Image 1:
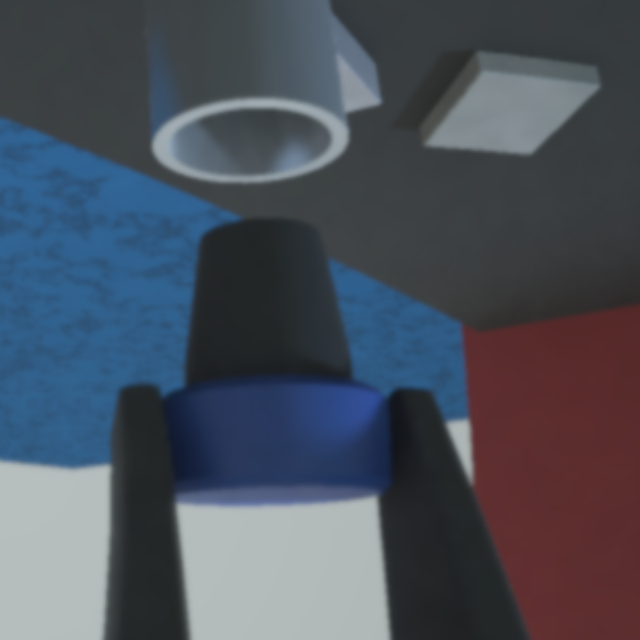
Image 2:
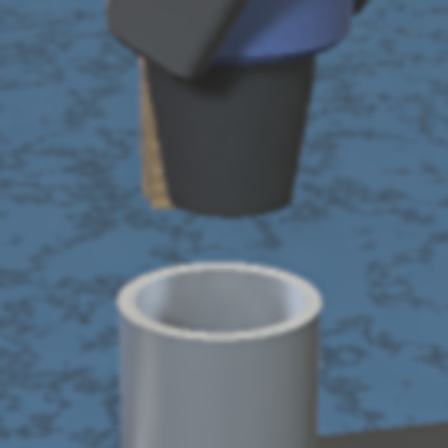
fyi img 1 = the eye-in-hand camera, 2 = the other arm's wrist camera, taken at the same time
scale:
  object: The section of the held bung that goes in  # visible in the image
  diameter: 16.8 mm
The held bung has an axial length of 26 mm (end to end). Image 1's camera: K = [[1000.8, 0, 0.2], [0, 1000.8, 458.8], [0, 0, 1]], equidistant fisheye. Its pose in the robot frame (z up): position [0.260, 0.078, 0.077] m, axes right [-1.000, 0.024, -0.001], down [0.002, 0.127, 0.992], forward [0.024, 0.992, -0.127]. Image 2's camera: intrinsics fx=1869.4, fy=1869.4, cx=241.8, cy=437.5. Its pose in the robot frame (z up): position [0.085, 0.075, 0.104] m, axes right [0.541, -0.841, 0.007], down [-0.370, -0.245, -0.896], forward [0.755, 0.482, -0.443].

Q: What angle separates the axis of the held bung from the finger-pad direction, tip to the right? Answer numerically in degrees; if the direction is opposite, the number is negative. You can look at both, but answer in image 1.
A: 0

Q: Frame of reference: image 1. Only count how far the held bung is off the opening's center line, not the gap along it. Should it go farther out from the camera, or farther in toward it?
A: Farther out from the camera, 1.2 mm.

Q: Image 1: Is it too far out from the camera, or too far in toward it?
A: Too far in toward the camera, 1.2 mm.

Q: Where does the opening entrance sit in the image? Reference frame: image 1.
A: (250, 144)

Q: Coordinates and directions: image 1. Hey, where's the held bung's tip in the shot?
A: (260, 239)

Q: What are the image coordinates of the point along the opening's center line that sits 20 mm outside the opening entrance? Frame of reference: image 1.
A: (263, 323)

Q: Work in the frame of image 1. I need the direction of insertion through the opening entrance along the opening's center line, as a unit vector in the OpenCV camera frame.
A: [0.00, -0.99, 0.13]

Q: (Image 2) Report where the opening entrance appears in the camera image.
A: (219, 299)

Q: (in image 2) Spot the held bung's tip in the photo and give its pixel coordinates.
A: (230, 197)

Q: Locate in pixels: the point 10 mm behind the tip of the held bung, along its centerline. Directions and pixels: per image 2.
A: (230, 100)

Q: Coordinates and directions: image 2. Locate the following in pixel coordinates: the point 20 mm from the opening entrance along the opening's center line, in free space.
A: (220, 112)

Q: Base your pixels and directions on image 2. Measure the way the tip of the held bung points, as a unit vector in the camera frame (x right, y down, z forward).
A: [-0.01, 0.90, 0.44]

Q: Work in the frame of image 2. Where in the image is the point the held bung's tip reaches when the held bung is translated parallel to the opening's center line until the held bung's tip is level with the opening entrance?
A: (229, 301)

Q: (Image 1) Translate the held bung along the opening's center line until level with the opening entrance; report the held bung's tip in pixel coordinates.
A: (252, 139)
